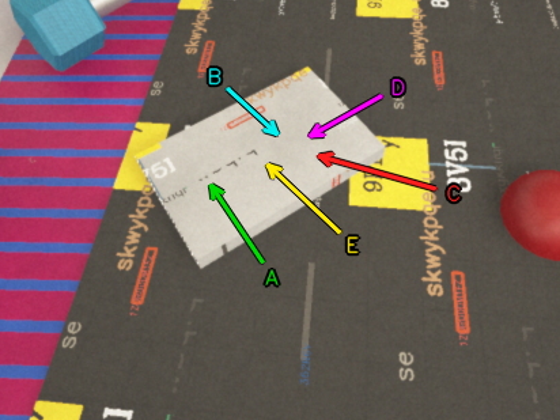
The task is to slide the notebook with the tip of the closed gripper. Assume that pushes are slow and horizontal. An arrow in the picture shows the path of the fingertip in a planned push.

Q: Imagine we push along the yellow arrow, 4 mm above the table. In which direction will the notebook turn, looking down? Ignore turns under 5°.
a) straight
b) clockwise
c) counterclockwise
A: a
